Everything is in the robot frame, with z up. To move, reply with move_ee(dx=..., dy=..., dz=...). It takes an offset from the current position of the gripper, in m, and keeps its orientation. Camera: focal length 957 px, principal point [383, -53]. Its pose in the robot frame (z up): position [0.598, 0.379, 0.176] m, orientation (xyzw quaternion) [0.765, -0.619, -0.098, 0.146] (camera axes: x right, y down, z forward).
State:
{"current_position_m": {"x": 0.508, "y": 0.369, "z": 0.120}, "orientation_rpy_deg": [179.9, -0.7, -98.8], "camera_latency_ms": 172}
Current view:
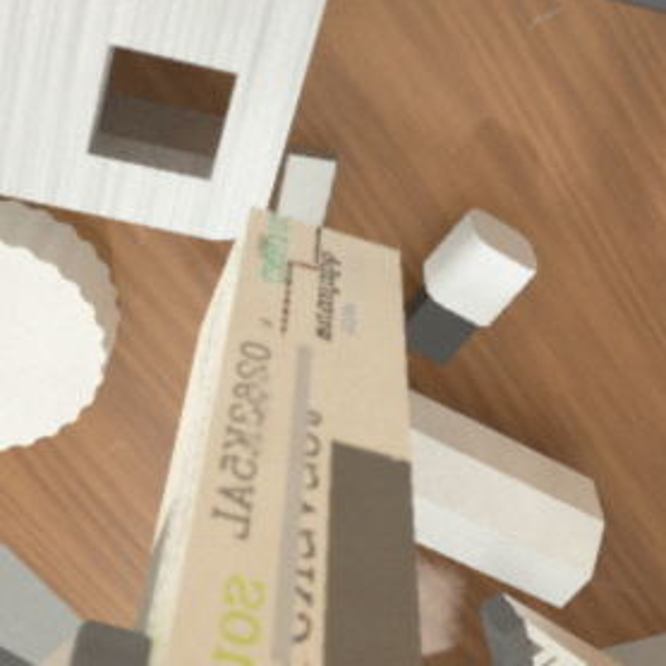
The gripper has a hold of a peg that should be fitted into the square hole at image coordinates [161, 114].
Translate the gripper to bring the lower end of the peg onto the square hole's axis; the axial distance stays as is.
move_ee(dx=0.002, dy=0.026, dz=0.000)
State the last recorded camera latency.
172 ms
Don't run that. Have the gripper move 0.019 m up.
move_ee(dx=0.000, dy=0.000, dz=0.019)
